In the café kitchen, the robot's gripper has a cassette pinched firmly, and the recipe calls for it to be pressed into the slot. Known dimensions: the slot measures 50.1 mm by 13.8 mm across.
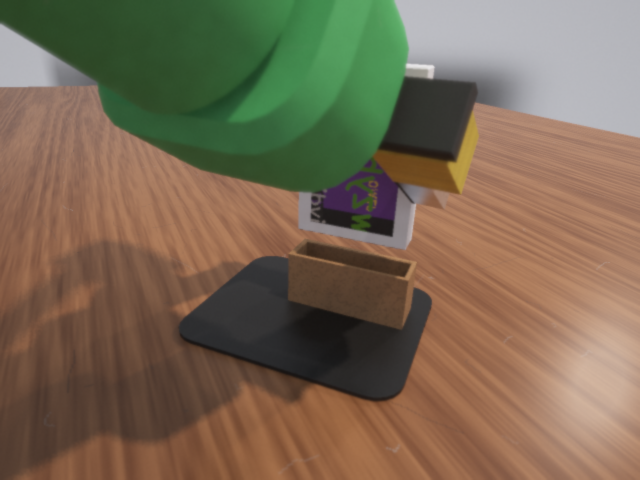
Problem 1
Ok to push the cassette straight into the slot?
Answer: Yes. It's lined up and straight, so guide it straight in.
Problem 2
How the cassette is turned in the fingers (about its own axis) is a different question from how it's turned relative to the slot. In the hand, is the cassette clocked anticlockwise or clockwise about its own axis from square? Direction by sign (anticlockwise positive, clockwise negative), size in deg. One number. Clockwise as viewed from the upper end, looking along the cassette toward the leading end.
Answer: +8
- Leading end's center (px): (353, 234)
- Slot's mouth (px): (352, 257)
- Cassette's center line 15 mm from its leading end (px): (356, 202)
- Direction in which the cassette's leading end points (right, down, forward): [-0.04, 0.90, 0.43]
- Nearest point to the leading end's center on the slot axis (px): (354, 234)
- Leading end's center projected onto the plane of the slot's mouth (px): (352, 258)
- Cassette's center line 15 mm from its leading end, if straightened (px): (356, 202)
